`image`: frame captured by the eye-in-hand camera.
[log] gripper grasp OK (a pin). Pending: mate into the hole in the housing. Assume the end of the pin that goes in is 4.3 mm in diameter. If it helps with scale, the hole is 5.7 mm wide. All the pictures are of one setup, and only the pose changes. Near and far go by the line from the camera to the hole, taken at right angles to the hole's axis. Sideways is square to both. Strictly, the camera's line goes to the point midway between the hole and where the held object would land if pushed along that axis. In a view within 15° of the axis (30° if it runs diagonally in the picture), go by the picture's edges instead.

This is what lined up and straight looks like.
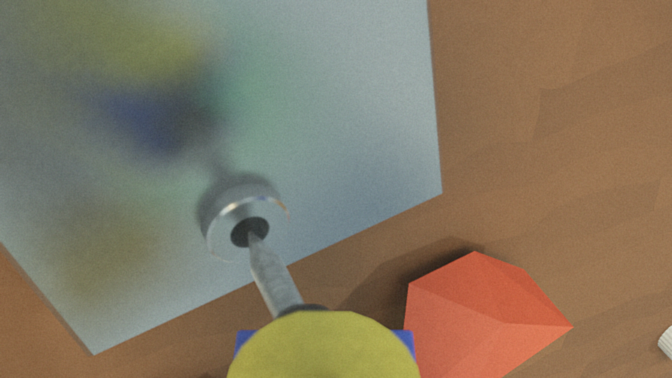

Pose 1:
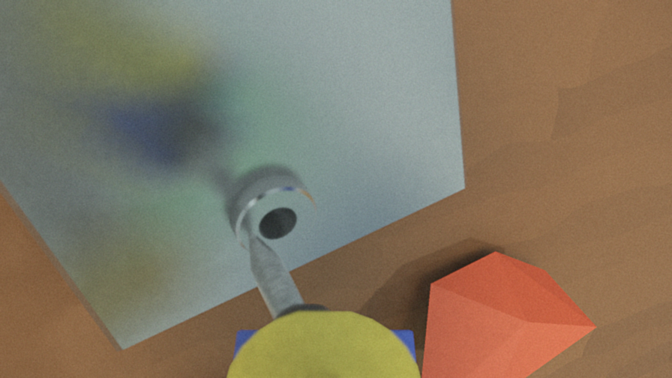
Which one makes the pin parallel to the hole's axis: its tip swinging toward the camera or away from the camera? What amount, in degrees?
Away, 2 degrees
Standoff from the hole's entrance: 0 mm

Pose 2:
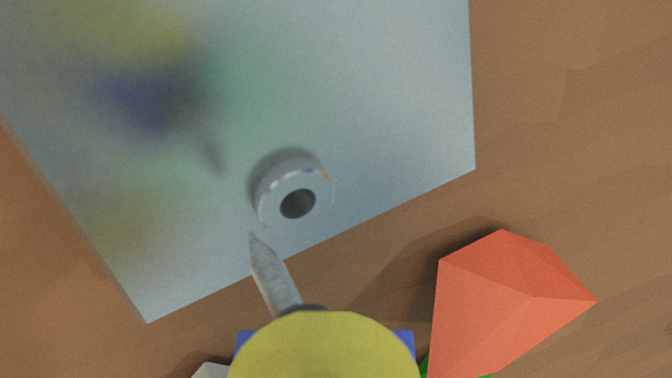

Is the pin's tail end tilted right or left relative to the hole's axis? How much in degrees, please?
0 degrees

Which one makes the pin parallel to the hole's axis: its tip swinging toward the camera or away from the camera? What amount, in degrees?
0 degrees
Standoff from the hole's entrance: 3 mm

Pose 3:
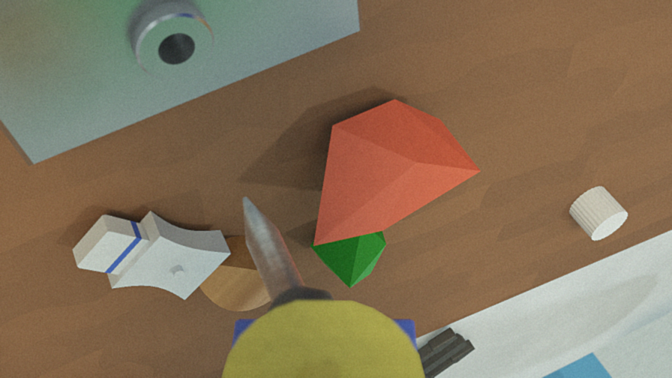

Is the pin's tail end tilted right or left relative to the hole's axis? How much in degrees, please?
Left, 2 degrees

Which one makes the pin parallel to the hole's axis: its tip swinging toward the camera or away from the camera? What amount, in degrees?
Away, 2 degrees
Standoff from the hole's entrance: 28 mm

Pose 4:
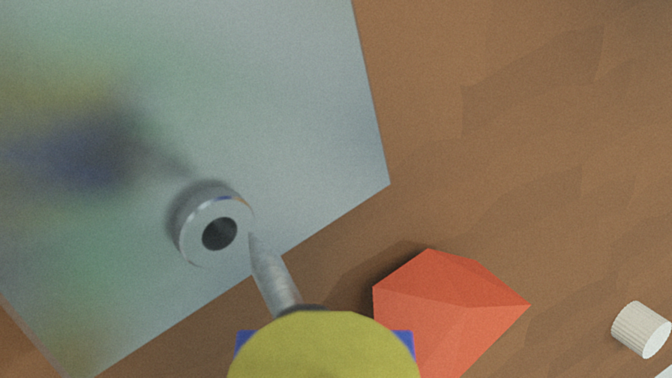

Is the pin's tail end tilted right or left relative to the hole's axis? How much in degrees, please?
Left, 12 degrees

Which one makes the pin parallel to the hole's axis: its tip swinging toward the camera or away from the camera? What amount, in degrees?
Away, 3 degrees
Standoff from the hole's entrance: 6 mm

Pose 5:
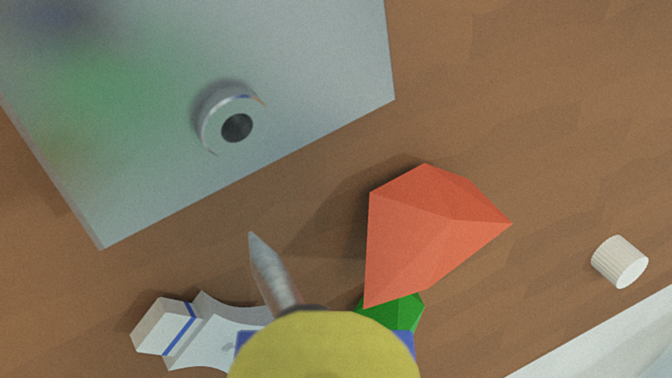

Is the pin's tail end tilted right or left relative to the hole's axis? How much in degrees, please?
Left, 5 degrees

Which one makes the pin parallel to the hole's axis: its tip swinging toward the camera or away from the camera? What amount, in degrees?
Toward, 3 degrees
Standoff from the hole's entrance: 22 mm

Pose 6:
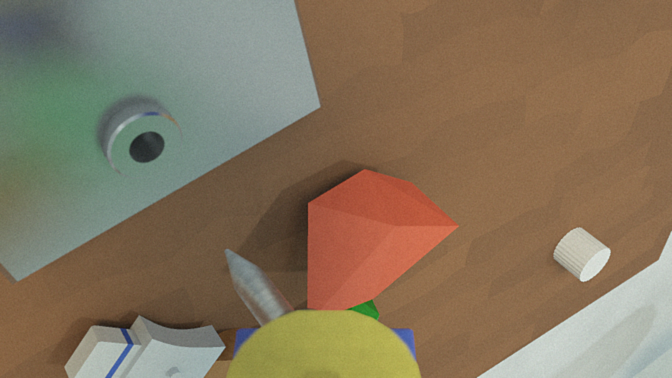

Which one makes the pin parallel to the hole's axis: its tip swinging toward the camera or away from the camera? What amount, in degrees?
Toward, 2 degrees
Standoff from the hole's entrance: 23 mm

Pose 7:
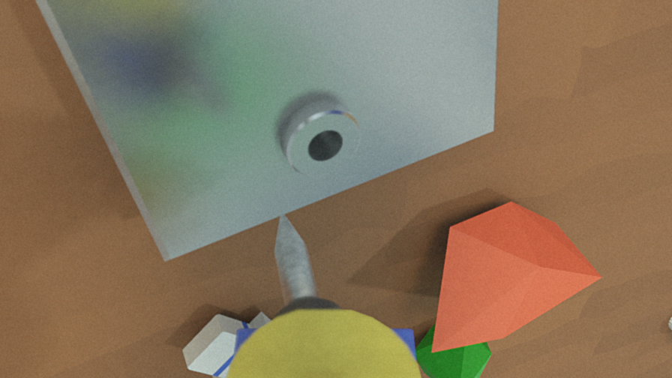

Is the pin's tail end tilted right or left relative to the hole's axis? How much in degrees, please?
Left, 10 degrees
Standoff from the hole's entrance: 10 mm
